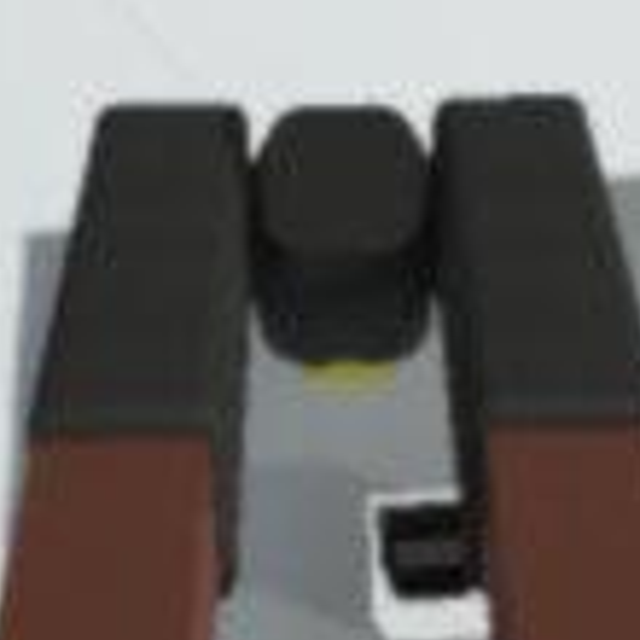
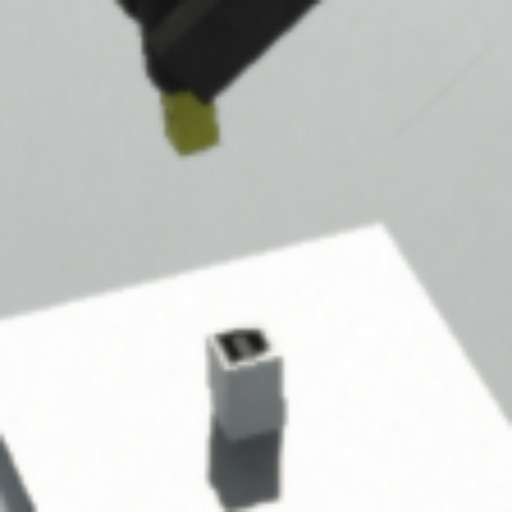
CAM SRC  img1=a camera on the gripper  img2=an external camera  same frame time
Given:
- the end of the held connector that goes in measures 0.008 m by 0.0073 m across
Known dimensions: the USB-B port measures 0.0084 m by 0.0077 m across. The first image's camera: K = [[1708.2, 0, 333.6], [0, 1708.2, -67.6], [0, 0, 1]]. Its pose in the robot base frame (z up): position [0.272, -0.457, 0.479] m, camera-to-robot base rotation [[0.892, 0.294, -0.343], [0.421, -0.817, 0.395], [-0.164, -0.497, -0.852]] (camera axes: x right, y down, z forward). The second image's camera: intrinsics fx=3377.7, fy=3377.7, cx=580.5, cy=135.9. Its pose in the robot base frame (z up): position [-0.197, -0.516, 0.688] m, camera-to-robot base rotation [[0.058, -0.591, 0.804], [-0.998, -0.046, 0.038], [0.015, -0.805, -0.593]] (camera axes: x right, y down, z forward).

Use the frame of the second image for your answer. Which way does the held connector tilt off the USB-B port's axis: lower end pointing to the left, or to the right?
right
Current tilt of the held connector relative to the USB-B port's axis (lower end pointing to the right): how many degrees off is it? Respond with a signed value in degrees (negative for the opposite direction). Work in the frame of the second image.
3
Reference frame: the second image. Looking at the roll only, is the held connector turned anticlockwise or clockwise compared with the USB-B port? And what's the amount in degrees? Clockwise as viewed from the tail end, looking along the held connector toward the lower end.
1 degree clockwise
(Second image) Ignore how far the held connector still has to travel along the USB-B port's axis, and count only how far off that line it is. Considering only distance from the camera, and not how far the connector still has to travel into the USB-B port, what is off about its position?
It is too close to the camera
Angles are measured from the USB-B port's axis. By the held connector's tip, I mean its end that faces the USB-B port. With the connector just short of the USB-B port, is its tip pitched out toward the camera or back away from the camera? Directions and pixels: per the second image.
Out toward the camera
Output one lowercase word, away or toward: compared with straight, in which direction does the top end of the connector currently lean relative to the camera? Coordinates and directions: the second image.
away
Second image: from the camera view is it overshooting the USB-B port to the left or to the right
to the left
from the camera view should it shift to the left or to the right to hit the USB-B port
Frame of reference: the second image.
to the right
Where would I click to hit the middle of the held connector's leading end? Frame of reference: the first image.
(345, 337)
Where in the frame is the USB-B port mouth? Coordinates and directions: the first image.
(428, 550)
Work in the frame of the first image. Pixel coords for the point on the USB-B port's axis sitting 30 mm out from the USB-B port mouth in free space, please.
(383, 477)
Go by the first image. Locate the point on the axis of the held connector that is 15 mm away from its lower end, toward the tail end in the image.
(343, 263)
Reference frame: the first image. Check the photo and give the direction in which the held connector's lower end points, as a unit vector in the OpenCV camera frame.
[0.01, 0.52, 0.85]
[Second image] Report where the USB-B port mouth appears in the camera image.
(243, 343)
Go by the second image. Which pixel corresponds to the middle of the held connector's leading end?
(194, 142)
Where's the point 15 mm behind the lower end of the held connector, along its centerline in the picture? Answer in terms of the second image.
(183, 60)
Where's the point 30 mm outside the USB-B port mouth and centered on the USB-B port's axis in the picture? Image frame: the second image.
(235, 204)
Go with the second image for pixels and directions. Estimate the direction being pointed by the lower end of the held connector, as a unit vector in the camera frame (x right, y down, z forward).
[0.06, 0.88, 0.48]
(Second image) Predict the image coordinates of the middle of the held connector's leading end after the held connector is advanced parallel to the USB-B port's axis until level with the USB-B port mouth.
(208, 354)
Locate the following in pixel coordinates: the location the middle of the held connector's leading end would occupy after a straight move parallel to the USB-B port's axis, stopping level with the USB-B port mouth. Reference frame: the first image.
(421, 478)
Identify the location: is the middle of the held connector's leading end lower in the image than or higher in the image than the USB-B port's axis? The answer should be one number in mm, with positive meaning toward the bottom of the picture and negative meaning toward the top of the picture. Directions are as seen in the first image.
-6.5
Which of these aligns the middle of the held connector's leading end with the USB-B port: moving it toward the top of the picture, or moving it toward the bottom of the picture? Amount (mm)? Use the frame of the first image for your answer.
6.5 mm down
